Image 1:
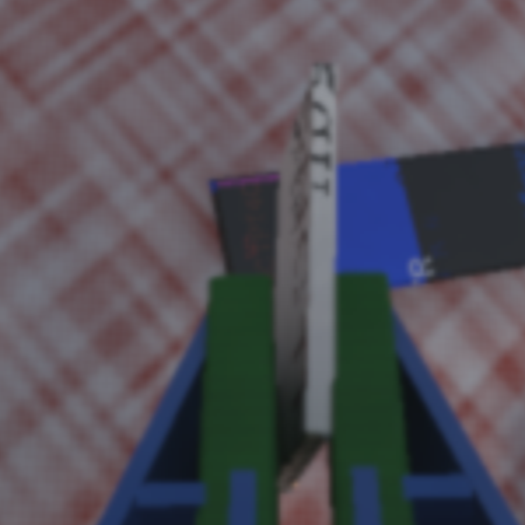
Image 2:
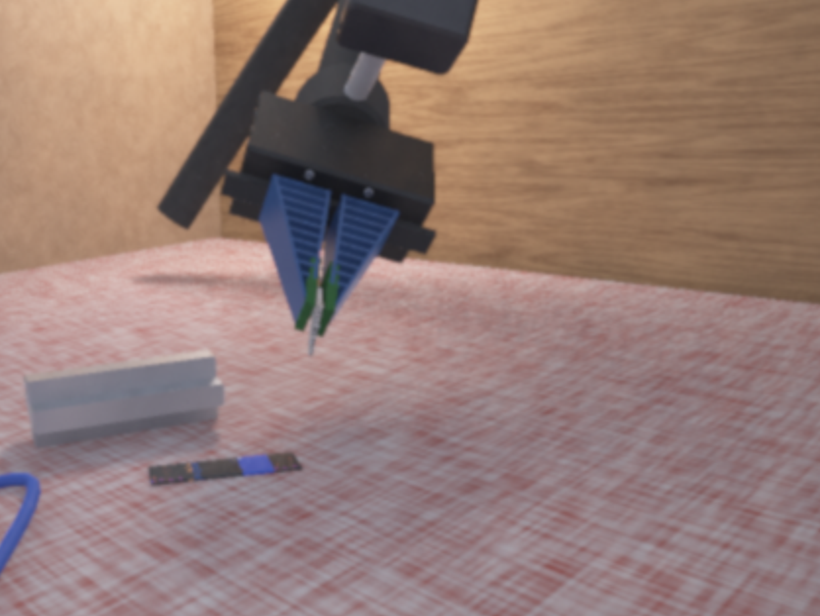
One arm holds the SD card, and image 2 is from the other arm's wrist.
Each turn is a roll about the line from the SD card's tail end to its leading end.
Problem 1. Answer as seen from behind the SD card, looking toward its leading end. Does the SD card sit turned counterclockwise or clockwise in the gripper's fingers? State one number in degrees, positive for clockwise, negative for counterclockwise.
+9
